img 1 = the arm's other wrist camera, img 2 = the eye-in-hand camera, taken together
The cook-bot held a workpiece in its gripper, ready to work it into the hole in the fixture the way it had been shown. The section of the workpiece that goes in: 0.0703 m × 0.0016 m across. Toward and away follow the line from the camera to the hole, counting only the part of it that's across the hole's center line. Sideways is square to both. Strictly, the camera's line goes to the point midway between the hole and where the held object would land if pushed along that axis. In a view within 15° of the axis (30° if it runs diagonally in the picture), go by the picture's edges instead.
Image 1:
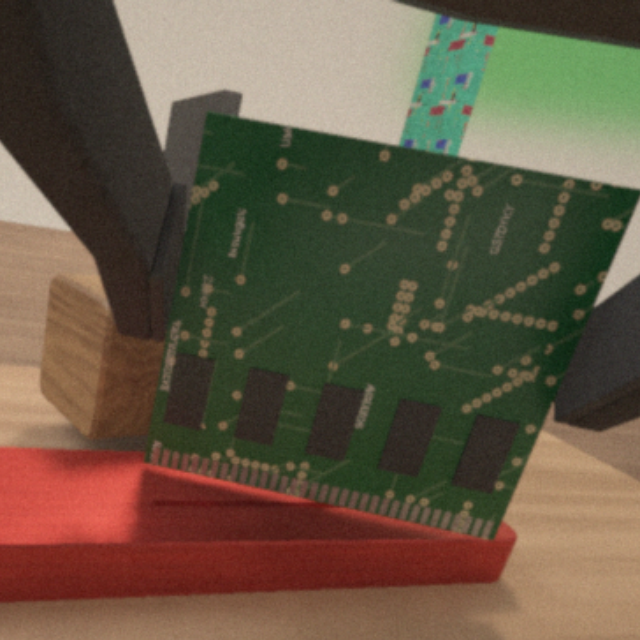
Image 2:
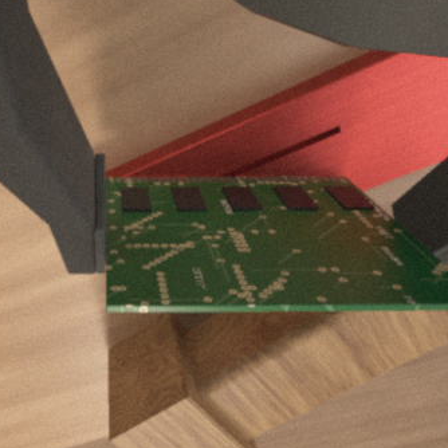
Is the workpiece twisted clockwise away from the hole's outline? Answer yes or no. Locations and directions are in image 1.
Yes
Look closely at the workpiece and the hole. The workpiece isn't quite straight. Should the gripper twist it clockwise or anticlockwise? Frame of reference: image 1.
anticlockwise
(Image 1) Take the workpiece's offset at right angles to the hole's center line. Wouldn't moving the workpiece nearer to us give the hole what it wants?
No
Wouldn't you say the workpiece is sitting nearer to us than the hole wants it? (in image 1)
Yes
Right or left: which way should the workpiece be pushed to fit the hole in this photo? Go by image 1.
It should be pushed to the right.
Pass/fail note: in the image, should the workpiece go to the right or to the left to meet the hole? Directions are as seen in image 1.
To the right
